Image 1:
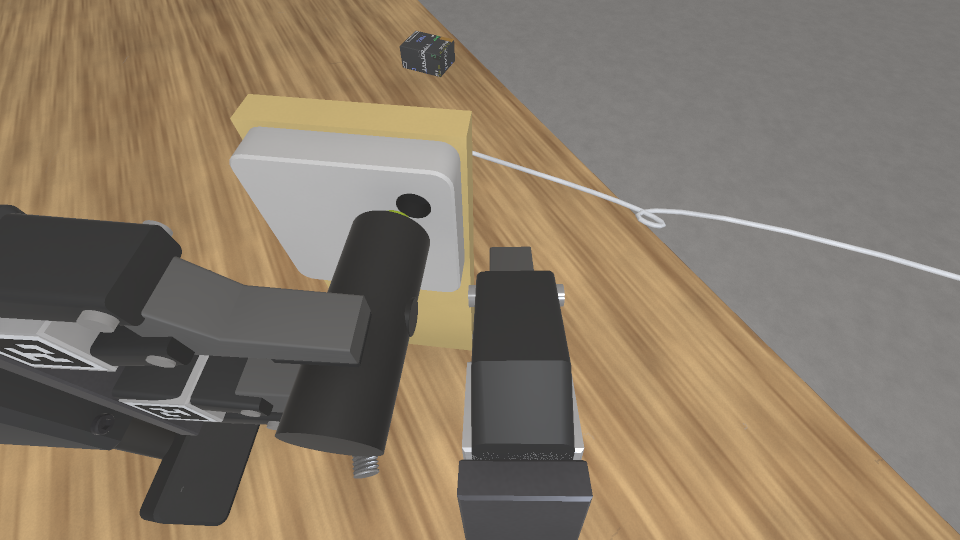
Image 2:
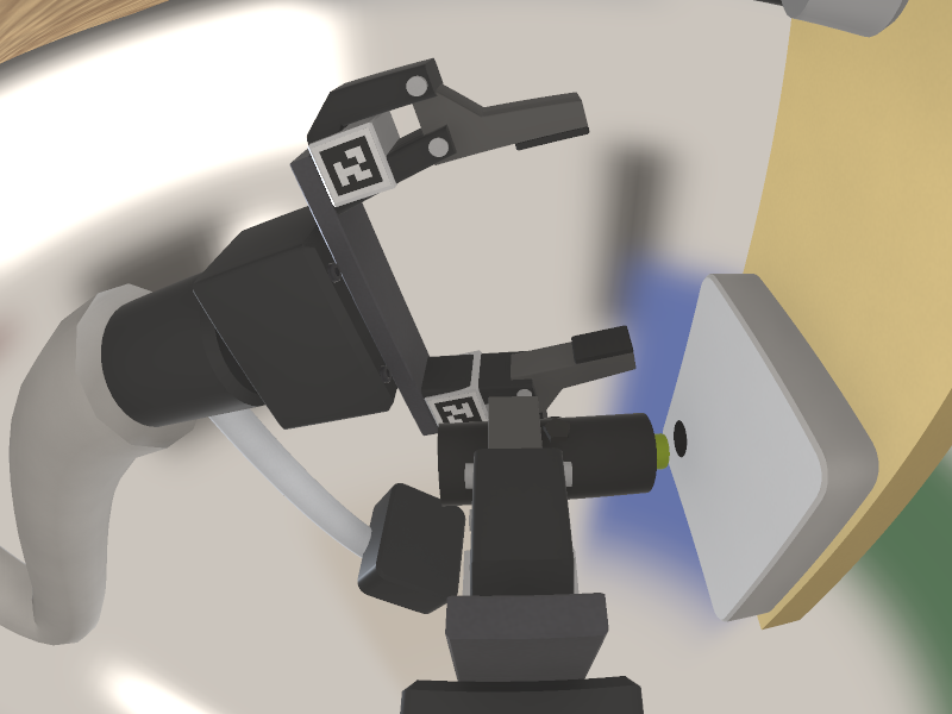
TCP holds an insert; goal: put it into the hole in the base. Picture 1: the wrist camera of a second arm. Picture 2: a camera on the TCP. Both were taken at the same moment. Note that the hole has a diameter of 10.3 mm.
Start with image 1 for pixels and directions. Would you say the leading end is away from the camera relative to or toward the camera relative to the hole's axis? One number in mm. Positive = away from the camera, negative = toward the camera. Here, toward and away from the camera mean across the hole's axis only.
1

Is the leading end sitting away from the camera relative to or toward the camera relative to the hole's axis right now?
away

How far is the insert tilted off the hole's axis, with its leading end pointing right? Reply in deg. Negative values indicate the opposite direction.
0

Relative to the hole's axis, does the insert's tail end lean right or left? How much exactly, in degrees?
0°
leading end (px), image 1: (395, 221)
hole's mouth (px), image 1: (413, 206)
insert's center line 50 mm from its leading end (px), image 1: (344, 399)
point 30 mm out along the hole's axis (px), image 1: (388, 295)
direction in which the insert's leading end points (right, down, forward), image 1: [0.11, -0.83, 0.55]
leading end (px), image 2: (663, 451)
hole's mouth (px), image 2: (680, 438)
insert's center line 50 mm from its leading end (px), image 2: (477, 463)
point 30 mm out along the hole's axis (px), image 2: (574, 447)
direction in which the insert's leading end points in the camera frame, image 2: [1.00, -0.04, 0.00]
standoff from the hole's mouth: 6 mm
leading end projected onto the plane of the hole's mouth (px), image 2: (684, 449)
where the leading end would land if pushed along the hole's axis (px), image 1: (400, 205)

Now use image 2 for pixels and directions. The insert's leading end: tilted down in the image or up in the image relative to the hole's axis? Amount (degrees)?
down, 1°

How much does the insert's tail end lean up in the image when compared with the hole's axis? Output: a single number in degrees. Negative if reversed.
1
